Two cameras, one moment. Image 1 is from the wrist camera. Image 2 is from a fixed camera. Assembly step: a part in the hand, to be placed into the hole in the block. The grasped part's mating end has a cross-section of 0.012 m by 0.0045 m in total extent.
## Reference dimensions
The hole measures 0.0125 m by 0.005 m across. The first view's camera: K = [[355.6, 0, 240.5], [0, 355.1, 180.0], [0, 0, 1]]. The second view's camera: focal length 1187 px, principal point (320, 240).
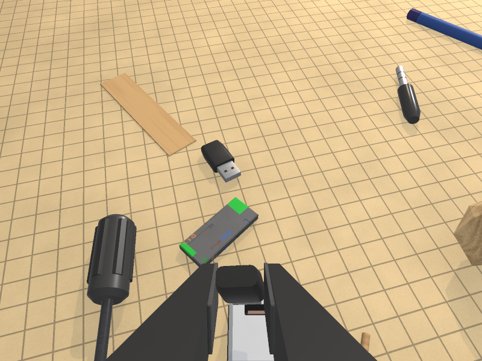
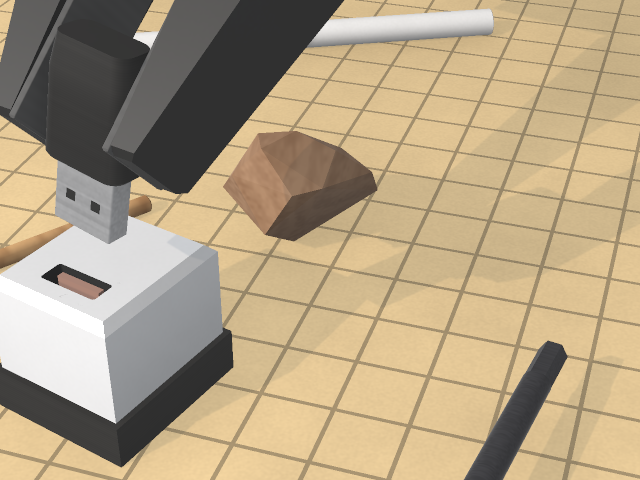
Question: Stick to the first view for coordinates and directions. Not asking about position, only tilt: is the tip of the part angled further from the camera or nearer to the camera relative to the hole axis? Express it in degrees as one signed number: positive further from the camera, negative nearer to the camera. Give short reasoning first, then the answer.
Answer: Tip at (247, 299)
30 mm back along its center line: (237, 278)
If it were straight, that would be at (248, 269)
The difference has a component of 9.7 px nearer to the camera
At about 2.7 px/mm, that's 9.7 / 2.7 = 3.6 mm
Its tail end leans asin(3.6 / 30) = 7° that way, so its tip points further from the camera
Final answer: 7
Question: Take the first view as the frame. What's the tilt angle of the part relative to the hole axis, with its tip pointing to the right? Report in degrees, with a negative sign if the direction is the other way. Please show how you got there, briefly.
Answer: Tip at (247, 299)
30 mm back along its center line: (237, 278)
If it were straight, that would be at (248, 269)
The difference has a component of 9.8 px to the left
At about 2.84 px/mm, that's 9.8 / 2.84 = 3.5 mm
Its tail end leans asin(3.5 / 30) = 7° that way, so its tip points to the right
Final answer: 7
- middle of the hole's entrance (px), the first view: (258, 309)
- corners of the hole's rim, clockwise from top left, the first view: (244, 304), (272, 304), (272, 315), (244, 315)
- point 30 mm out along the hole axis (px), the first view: (261, 284)
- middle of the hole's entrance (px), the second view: (76, 281)
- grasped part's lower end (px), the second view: (90, 225)
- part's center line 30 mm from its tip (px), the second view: (102, 59)
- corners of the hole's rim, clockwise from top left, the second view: (39, 276), (59, 263), (113, 285), (93, 300)
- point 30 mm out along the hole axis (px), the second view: (54, 128)
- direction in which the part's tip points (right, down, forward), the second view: [-0.16, 0.83, 0.53]
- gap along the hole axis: 13.5 mm
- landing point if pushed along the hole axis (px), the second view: (99, 291)
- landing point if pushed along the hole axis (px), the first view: (246, 309)
